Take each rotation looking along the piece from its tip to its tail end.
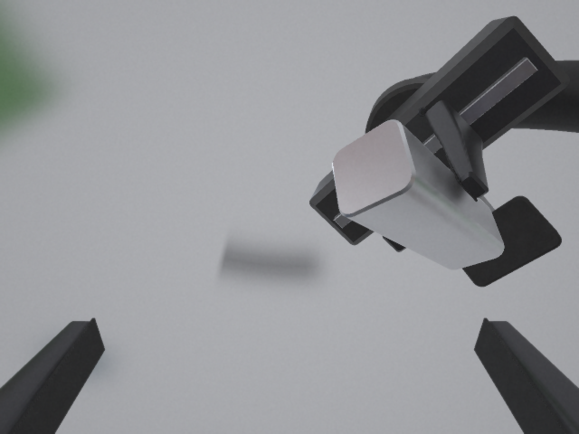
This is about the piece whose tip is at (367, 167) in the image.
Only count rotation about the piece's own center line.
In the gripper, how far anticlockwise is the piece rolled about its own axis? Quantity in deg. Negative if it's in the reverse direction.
-14.0
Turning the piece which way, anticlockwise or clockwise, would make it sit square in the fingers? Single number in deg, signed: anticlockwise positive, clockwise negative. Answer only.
+14.0
